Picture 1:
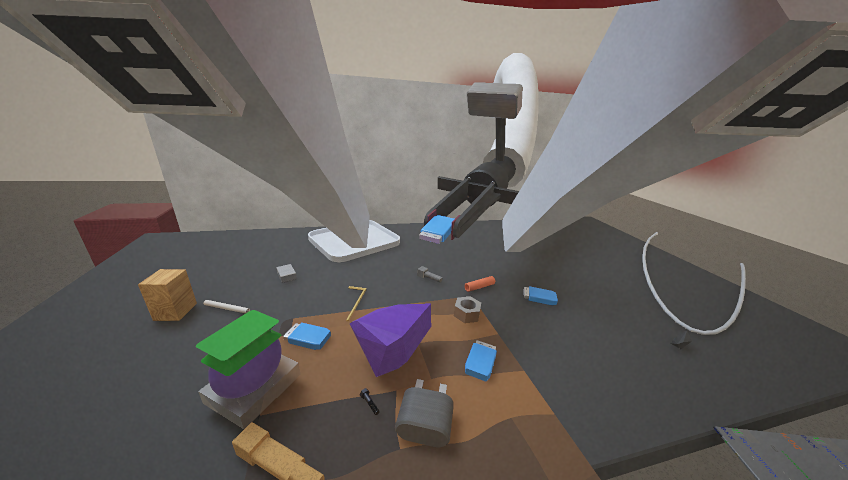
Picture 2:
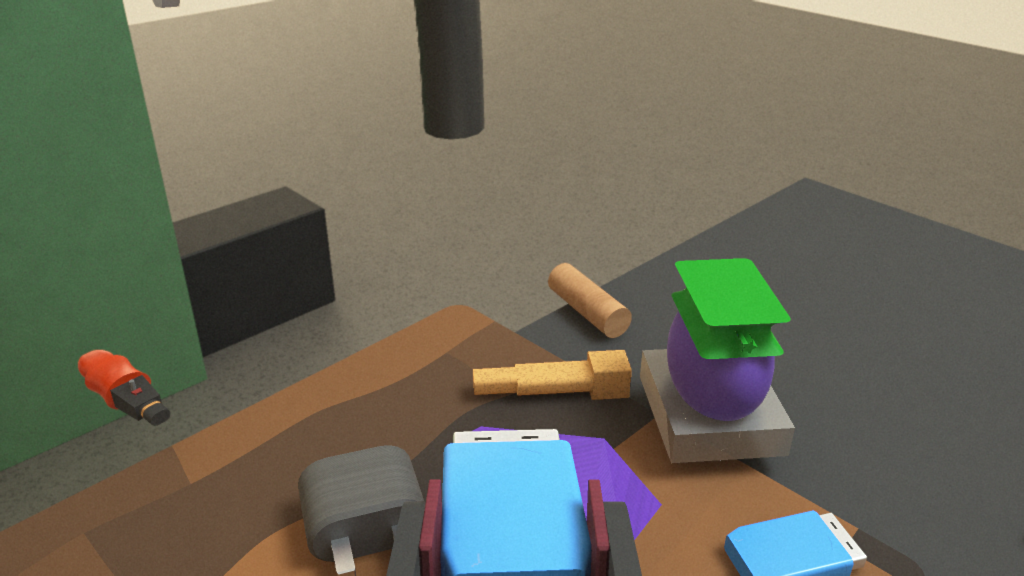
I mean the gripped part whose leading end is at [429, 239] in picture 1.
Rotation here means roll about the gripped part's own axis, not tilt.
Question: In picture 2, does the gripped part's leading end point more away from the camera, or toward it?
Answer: Away
